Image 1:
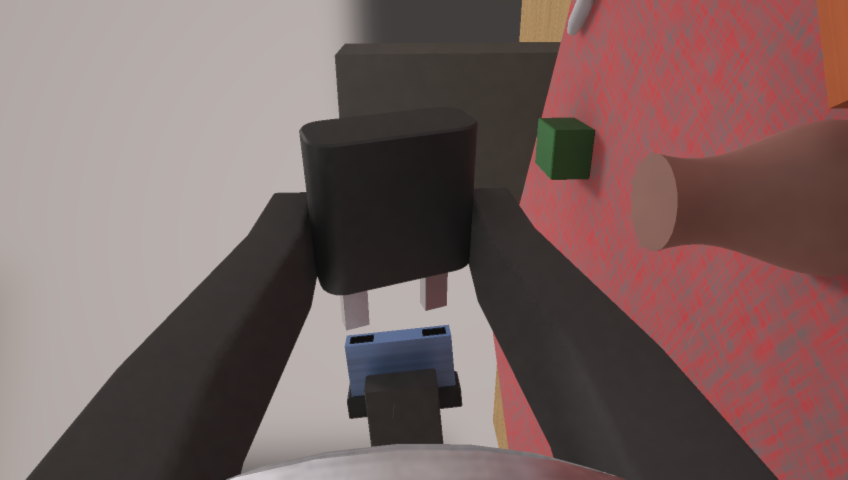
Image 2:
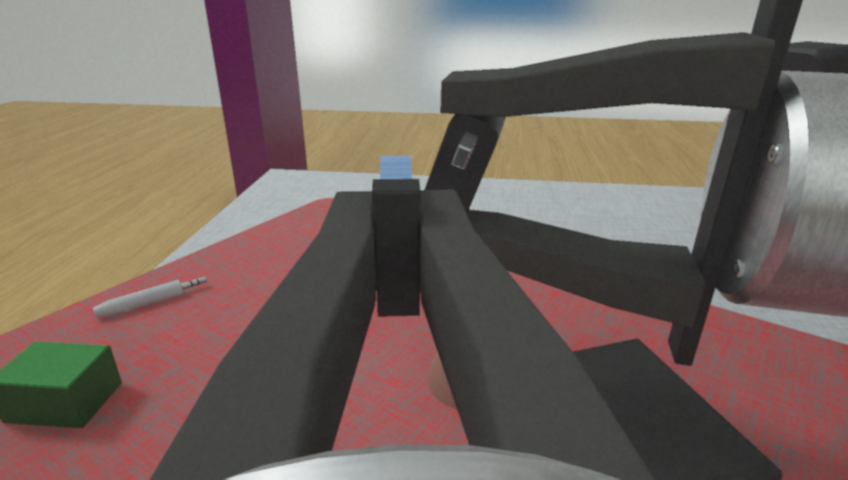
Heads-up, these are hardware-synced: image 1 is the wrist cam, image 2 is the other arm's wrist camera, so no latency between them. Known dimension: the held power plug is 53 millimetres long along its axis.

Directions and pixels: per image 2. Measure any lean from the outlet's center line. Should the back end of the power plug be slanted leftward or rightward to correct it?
It should be slanted leftward.
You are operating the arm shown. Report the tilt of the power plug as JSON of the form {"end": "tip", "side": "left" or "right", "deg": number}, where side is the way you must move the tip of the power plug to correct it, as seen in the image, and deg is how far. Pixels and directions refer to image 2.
{"end": "tip", "side": "right", "deg": 14.8}
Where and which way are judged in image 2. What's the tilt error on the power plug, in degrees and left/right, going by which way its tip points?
14.8° left
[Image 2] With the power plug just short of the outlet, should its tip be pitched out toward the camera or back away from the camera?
Back away from the camera
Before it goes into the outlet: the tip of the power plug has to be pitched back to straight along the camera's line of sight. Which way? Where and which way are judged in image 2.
Away from the lens
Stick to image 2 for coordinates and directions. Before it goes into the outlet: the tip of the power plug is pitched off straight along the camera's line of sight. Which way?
Toward the lens
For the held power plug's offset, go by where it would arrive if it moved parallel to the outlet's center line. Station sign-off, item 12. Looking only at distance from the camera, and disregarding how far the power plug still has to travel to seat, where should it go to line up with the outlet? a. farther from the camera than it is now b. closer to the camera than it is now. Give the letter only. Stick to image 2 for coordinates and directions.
b
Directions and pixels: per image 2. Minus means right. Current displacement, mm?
-15.1 mm
